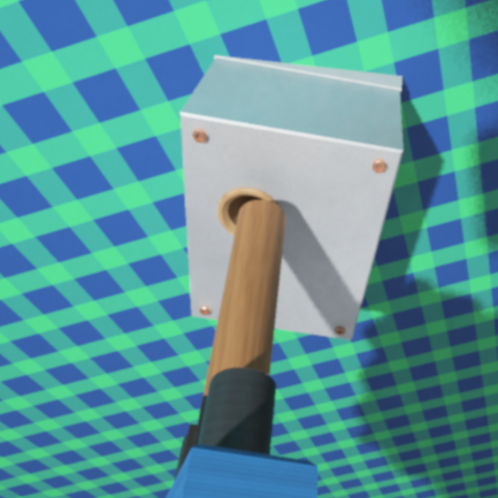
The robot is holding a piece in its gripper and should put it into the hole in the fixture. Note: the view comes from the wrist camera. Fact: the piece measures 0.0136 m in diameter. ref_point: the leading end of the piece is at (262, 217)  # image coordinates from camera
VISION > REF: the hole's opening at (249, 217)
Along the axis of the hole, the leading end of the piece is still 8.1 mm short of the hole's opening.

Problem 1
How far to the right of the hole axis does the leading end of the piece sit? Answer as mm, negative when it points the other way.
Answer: 3.6

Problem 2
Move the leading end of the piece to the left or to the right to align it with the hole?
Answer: Left

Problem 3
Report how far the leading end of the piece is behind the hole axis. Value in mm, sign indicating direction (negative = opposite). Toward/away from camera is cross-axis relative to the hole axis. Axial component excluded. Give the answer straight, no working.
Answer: -7.9

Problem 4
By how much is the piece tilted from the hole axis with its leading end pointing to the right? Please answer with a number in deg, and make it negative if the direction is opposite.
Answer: -5

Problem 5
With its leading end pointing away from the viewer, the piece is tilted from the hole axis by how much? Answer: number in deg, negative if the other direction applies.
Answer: -6
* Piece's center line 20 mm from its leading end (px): (254, 271)
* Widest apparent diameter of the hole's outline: 47 px
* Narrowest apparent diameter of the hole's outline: 35 px
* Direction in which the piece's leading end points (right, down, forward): [0.00, -0.75, 0.66]
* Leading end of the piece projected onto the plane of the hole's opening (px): (267, 201)
